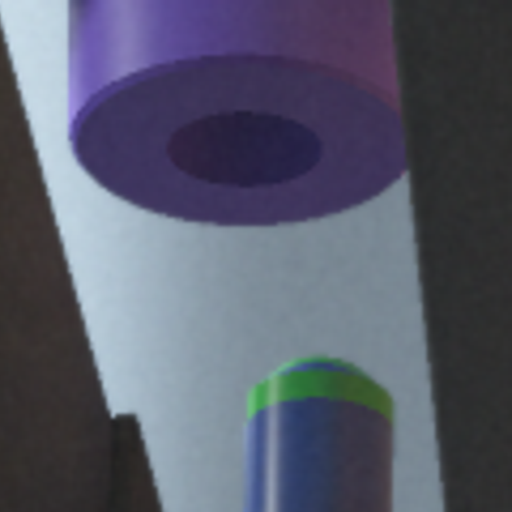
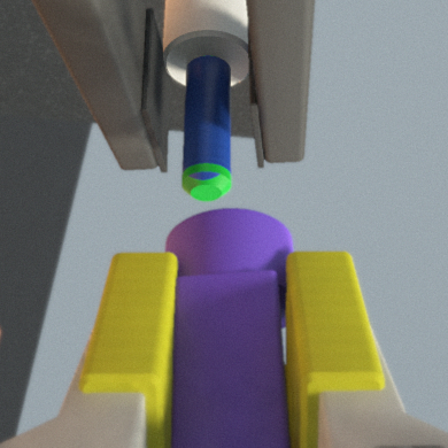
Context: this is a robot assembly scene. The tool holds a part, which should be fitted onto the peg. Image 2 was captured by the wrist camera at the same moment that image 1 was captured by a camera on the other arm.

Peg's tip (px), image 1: [321, 378]
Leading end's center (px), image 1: [244, 150]
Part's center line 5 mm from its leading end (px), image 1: [243, 38]
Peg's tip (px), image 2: [206, 193]
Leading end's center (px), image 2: [228, 243]
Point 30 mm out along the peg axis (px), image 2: [201, 440]
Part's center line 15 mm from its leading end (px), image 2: [232, 365]
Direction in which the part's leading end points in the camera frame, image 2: [-0.04, -0.70, 0.71]
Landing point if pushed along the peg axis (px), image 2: [228, 178]
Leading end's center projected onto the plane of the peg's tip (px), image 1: [239, 344]
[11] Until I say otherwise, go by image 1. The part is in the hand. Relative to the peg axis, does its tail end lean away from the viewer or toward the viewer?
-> Toward
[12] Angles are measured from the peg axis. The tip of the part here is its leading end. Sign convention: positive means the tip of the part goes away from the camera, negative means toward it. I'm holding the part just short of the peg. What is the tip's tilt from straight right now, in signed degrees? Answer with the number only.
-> 4
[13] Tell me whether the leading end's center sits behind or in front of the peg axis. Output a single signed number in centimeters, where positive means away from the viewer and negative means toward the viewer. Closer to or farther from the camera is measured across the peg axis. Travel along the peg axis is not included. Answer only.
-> -0.3
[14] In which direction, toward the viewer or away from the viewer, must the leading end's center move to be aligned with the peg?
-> Away
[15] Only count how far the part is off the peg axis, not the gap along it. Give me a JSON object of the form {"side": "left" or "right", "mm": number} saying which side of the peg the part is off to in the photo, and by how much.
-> {"side": "left", "mm": 3}
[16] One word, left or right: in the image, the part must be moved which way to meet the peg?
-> right
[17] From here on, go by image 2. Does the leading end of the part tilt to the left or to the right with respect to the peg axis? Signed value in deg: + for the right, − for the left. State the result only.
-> -1
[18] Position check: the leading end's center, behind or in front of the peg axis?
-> In front
